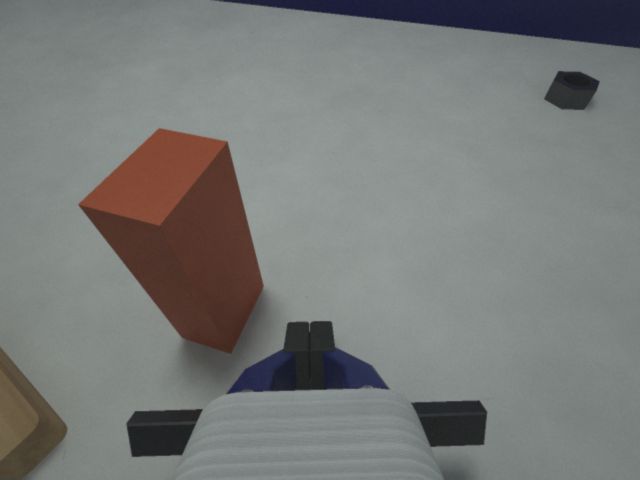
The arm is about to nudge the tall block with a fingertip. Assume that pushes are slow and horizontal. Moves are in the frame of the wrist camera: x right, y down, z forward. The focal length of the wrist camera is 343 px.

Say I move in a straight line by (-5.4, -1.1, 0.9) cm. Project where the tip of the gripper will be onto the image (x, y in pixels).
(196, 311)

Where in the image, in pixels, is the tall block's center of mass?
(200, 258)

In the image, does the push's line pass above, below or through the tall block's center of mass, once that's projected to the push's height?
Below it

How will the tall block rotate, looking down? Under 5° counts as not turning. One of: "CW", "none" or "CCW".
CW

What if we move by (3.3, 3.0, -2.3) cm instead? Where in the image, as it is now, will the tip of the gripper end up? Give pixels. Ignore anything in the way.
(394, 437)

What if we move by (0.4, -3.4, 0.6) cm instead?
(319, 262)
